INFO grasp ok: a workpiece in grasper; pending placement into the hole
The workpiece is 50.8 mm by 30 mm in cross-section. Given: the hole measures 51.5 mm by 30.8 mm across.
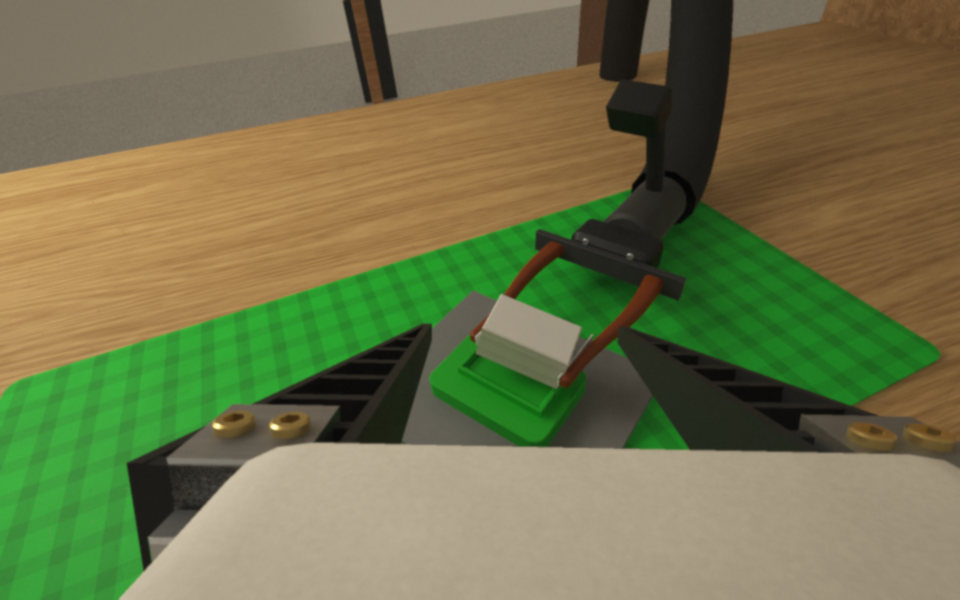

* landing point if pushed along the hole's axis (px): (523, 361)
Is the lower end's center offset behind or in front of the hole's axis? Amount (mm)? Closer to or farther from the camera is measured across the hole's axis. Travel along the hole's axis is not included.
behind, 4.4 mm
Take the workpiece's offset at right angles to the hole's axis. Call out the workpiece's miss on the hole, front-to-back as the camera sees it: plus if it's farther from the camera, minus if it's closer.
+4.4 mm
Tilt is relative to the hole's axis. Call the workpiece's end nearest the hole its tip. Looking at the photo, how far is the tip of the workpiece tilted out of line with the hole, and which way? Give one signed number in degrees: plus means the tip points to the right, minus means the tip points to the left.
-13°
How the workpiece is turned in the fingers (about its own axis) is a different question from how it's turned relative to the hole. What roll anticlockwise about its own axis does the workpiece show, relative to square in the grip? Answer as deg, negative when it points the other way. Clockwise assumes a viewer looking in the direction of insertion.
14
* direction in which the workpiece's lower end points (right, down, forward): [-0.15, 0.67, 0.73]
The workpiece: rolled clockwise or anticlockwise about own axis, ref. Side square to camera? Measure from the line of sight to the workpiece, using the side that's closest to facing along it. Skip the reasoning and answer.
clockwise
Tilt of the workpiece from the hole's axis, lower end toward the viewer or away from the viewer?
away
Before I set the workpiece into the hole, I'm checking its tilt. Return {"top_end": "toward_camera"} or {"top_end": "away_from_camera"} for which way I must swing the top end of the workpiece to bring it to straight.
{"top_end": "away_from_camera"}
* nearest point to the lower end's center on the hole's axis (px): (515, 358)
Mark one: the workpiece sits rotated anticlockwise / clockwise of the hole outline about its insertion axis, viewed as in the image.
anticlockwise
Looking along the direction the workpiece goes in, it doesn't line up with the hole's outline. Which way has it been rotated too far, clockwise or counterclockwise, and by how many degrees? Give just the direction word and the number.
counterclockwise 14
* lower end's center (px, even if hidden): (523, 353)
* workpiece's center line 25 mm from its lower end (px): (533, 327)
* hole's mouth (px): (515, 366)
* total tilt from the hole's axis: 14°
